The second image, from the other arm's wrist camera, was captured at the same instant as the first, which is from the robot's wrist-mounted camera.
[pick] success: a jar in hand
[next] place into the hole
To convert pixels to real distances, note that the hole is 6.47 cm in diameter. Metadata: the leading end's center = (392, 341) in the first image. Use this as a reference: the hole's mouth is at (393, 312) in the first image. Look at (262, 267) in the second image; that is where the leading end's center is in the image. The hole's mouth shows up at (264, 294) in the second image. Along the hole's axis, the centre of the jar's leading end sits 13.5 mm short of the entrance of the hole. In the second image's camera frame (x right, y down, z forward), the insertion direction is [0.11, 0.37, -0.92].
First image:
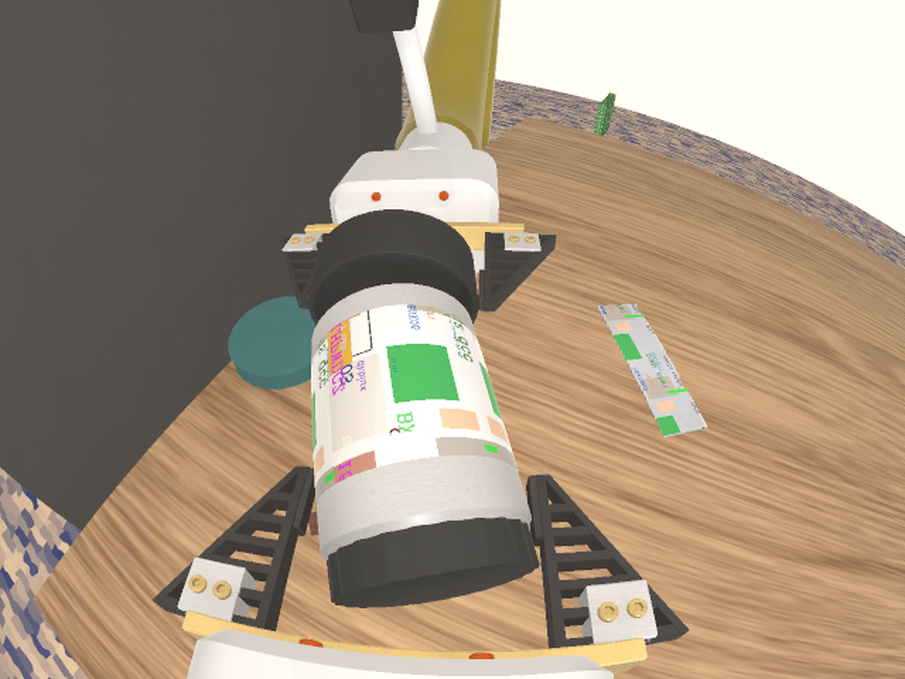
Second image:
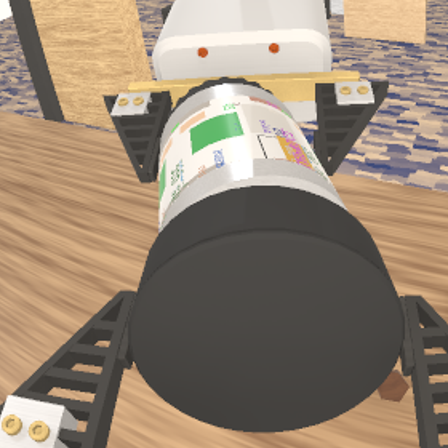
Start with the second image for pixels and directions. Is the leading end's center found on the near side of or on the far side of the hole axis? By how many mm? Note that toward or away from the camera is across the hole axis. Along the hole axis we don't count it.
0.0 mm
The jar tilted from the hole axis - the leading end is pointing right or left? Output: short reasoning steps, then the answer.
Leading end at (262, 267)
50 mm back along its center line: (239, 184)
If it were straight, that would be at (259, 194)
The difference has a component of 18.9 px left
At about 2.54 px/mm, that's 18.9 / 2.54 = 7.4 mm
Its rear end leans asin(7.4 / 50) = 9° that way, so its leading end points right
Answer: Right
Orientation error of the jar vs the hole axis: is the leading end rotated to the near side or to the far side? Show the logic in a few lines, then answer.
Leading end at (262, 267)
50 mm back along its center line: (239, 184)
If it were straight, that would be at (259, 194)
The difference has a component of 11.9 px to the near side
At about 2.29 px/mm, that's 11.9 / 2.29 = 5.2 mm
Its rear end leans asin(5.2 / 50) = 6° that way, so its leading end points to the far side
Answer: Far side
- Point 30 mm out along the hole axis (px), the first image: (391, 378)
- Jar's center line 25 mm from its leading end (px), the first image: (401, 394)
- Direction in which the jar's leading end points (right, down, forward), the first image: [-0.21, -0.76, 0.61]
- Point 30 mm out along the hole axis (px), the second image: (261, 239)
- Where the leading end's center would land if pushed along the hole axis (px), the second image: (264, 294)
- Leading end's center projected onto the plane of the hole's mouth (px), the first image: (393, 312)
